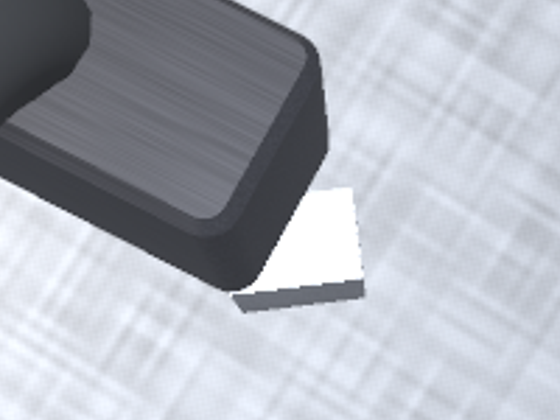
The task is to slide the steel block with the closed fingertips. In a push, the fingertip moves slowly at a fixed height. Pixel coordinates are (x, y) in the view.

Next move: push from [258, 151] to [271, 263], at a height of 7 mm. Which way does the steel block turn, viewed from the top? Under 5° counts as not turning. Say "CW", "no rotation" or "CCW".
CCW
